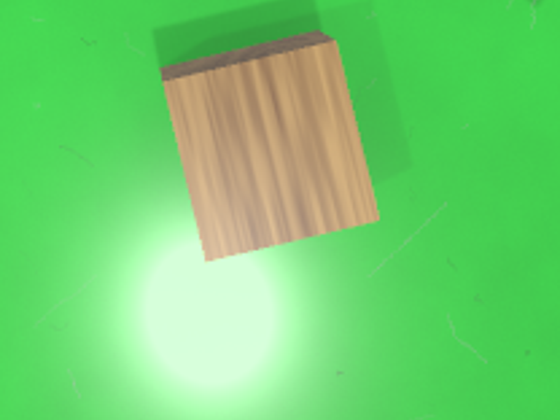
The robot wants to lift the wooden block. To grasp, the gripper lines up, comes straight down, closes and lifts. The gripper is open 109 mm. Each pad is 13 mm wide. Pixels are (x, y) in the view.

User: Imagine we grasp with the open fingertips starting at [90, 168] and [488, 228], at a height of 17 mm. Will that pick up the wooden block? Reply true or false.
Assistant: true
